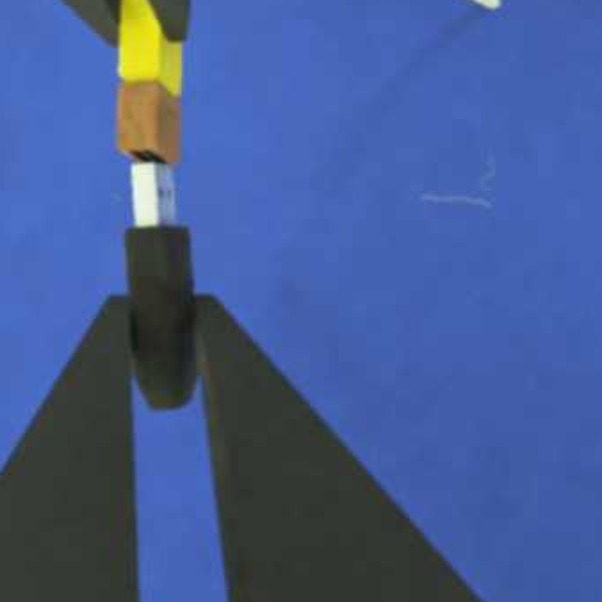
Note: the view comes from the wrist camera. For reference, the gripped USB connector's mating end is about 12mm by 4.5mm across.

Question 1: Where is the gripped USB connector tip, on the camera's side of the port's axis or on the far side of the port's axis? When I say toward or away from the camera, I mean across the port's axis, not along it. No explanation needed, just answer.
far side
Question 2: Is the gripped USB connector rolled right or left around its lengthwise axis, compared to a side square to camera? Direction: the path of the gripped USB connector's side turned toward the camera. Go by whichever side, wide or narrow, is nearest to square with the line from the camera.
left
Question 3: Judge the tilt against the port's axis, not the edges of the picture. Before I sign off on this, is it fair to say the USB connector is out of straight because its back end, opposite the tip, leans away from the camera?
Yes
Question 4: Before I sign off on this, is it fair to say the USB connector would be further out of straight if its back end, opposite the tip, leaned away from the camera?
Yes
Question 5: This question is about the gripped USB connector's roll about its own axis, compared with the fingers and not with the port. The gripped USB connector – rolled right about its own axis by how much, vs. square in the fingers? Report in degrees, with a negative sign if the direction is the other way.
-20
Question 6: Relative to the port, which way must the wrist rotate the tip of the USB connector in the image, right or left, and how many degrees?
Right, 6 degrees
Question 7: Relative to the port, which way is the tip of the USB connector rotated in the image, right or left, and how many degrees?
Left, 6 degrees
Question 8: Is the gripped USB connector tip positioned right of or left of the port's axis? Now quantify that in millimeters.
1 mm right
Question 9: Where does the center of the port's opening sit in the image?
[148, 157]
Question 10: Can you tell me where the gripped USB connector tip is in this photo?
[152, 165]
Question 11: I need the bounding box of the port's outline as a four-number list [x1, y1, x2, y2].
[126, 149, 169, 164]
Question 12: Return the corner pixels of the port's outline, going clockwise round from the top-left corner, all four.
[126, 150], [150, 149], [169, 163], [146, 164]
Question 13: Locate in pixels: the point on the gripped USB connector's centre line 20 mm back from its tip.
[160, 269]
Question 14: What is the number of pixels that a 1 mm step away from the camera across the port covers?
1.1
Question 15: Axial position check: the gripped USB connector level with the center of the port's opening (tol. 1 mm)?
yes
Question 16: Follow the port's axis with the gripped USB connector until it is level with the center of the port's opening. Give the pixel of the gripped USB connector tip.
[152, 160]
